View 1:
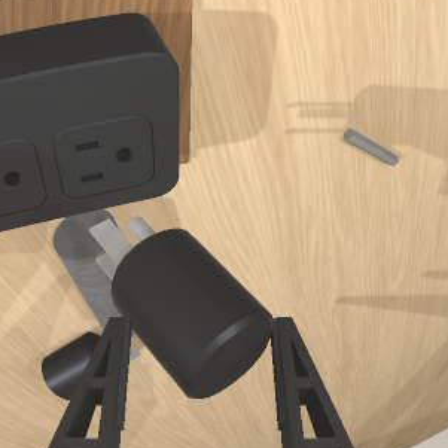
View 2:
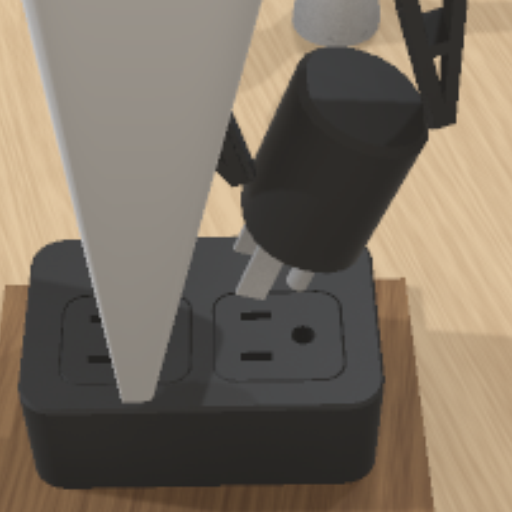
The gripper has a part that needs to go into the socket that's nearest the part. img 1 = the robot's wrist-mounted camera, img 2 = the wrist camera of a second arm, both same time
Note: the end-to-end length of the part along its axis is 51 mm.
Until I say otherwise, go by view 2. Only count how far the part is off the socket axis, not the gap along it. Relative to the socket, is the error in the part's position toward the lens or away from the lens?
Toward the lens
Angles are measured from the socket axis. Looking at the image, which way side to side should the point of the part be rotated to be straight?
Right
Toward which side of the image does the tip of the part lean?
Left
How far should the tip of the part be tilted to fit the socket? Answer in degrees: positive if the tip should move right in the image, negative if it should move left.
+20°
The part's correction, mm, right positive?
1.9 mm
